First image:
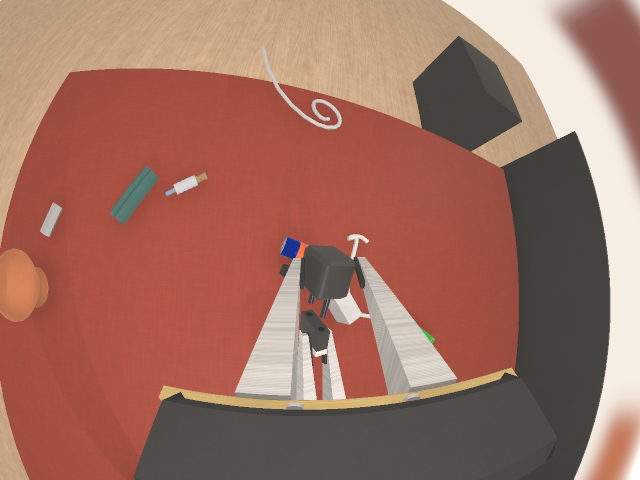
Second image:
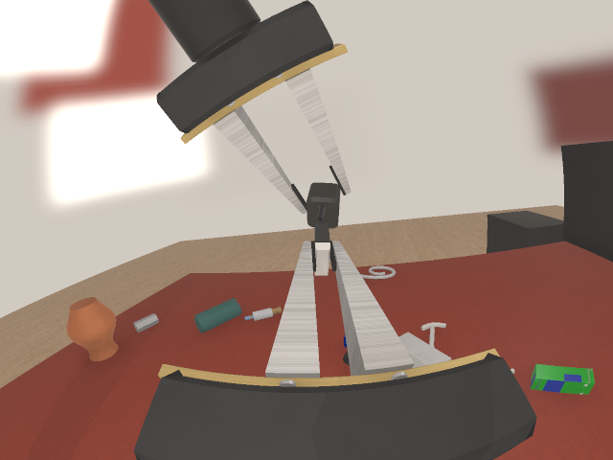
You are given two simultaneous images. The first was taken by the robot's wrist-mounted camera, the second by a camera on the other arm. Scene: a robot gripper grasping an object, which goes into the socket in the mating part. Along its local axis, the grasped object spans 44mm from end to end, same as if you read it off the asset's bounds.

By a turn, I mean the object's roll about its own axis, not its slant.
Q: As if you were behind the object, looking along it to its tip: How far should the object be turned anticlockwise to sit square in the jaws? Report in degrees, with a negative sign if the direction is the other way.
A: -26
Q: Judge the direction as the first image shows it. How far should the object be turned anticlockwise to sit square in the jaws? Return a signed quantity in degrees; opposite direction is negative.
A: -26
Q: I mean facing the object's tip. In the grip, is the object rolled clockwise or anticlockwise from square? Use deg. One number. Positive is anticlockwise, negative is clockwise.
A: -26
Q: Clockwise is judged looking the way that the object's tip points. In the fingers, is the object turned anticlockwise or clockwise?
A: Anticlockwise
